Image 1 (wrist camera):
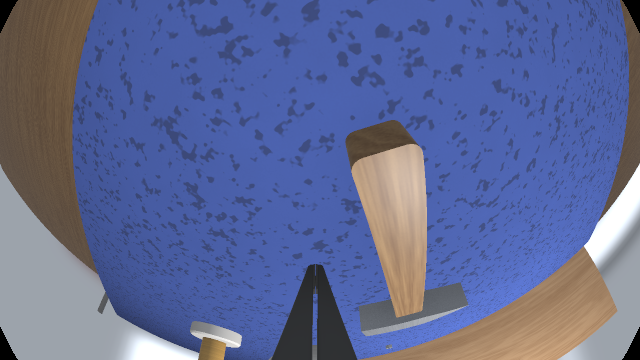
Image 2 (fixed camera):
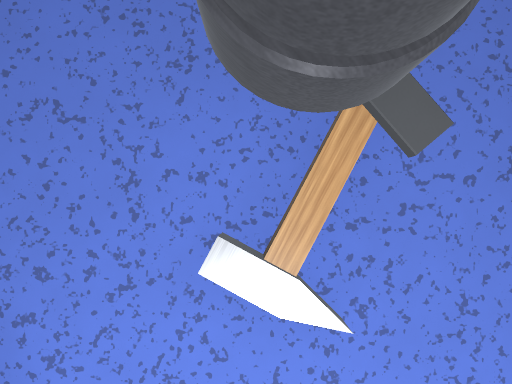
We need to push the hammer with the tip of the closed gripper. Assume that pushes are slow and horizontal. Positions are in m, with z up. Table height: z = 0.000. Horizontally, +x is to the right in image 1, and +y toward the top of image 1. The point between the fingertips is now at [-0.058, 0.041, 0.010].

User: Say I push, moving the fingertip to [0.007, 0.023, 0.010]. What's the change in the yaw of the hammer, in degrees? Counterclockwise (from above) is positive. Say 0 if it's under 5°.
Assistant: -17
